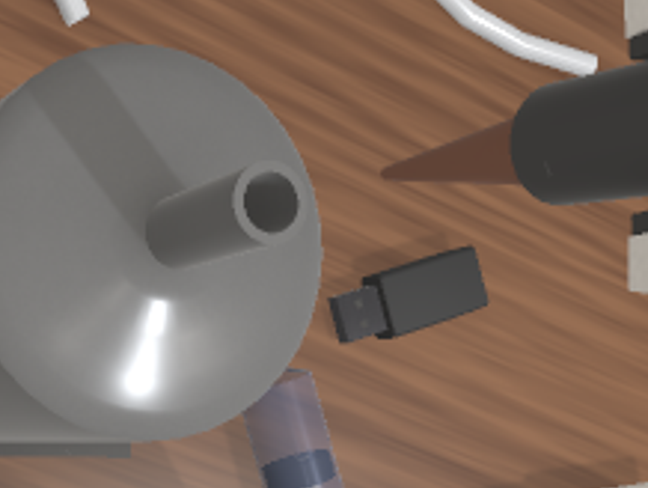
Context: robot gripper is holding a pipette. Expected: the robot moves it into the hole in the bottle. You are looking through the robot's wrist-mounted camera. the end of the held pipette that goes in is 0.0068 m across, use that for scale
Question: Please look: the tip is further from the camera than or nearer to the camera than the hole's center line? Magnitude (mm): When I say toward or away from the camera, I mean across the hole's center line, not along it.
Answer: Nearer, 1.9 mm

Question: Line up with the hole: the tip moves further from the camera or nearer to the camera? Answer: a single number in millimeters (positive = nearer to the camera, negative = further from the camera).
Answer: -1.9
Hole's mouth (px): [271, 202]
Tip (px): [386, 173]
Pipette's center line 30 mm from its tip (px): [598, 137]
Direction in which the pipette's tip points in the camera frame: [-0.33, -0.09, 0.94]
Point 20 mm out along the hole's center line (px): [364, 171]
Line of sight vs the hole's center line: 31 degrees

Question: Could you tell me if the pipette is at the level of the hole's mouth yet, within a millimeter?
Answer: No
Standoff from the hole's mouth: 26.4 mm
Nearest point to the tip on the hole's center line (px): [399, 160]
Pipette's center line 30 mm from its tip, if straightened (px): [598, 106]
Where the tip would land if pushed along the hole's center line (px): [260, 214]
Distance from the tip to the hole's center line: 2.1 mm
